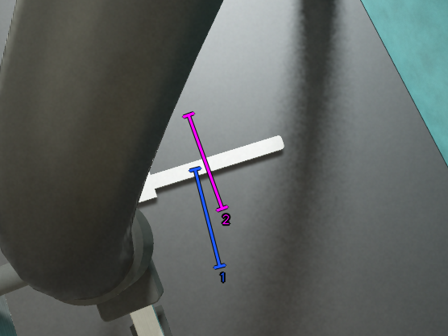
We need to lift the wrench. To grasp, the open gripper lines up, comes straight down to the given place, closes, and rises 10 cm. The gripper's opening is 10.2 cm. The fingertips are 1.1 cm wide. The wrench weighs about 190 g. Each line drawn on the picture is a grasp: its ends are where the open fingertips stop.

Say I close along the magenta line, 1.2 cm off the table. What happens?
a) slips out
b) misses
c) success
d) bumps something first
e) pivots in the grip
b
